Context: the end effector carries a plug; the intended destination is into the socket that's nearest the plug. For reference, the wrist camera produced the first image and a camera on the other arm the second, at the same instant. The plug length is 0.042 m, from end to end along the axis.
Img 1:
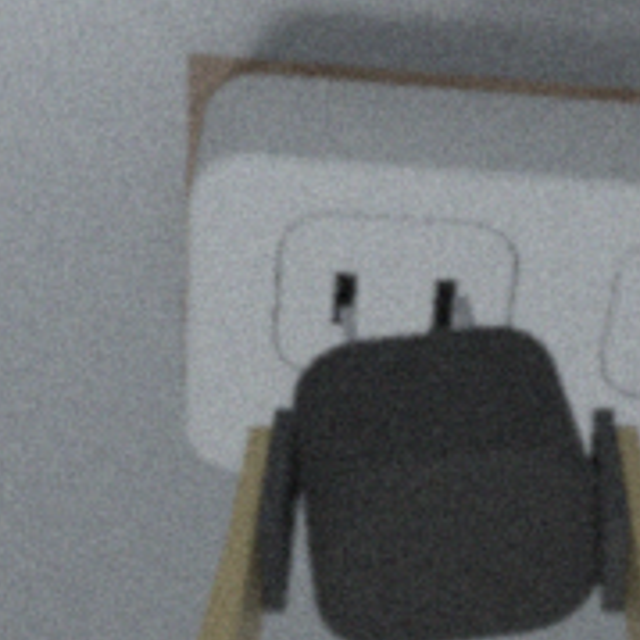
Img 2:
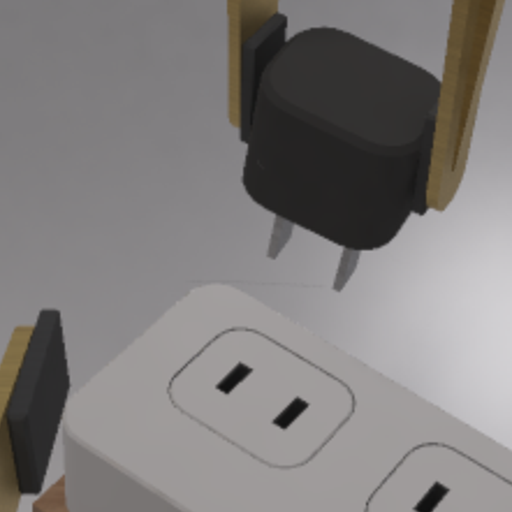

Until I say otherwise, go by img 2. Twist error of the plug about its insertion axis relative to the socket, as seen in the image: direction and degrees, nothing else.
counterclockwise 9°
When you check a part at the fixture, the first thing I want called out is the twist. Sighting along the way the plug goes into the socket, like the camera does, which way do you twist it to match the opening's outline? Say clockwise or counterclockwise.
clockwise
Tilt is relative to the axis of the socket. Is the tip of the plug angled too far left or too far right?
Too far left
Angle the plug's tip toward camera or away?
toward
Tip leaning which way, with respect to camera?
Away from the camera.
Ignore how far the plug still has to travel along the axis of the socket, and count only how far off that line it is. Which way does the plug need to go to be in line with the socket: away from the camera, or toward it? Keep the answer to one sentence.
It needs to go toward the camera.
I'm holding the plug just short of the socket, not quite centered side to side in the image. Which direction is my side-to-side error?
Rightward.
